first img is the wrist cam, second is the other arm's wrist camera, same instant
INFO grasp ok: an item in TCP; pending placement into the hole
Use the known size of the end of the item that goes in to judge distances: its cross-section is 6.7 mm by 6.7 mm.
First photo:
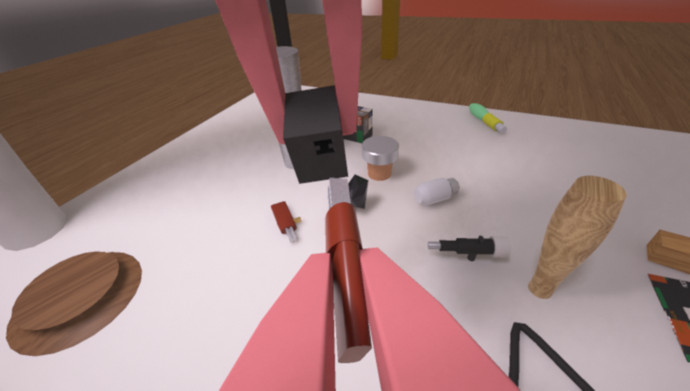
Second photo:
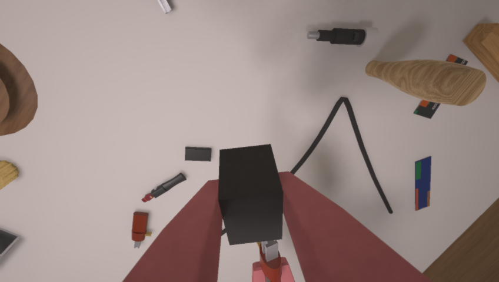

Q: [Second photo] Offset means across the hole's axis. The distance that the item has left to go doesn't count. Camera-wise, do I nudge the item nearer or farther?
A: nearer
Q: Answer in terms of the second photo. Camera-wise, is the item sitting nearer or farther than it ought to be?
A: farther
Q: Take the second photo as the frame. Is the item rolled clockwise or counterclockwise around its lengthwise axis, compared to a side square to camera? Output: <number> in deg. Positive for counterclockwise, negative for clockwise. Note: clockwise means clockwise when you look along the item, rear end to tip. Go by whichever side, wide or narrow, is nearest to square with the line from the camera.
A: -24
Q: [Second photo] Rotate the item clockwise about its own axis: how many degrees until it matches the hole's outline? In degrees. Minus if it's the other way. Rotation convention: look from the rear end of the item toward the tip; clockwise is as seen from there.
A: -17
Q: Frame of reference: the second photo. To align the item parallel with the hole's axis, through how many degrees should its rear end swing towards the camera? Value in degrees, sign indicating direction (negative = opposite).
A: 0
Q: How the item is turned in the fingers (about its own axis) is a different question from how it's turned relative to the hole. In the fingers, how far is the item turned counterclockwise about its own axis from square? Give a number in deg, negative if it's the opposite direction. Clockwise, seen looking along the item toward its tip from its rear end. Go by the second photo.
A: -13
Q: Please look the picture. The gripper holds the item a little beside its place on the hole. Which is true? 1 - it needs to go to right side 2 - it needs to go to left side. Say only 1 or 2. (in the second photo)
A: 2
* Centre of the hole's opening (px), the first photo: [324, 147]
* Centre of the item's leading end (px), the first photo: [337, 184]
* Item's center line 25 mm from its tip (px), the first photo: [342, 242]
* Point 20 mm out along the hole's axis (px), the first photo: [326, 184]
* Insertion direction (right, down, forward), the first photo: [-0.08, -0.77, 0.63]
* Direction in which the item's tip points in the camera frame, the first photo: [-0.08, -0.77, 0.63]
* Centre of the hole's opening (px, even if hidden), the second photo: [261, 225]
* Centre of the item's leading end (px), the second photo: [269, 239]
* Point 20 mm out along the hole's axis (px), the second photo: [263, 247]
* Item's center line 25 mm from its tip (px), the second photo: [270, 262]
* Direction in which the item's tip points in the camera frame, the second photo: [-0.08, -0.79, -0.61]
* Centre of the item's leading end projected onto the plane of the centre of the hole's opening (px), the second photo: [268, 219]
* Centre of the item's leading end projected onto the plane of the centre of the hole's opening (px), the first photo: [333, 150]
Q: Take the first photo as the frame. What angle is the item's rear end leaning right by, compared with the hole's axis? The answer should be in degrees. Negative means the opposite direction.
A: 0
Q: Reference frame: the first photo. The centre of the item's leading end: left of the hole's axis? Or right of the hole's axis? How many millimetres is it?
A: 3.7 mm right
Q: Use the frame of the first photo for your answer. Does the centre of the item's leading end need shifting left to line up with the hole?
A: Yes
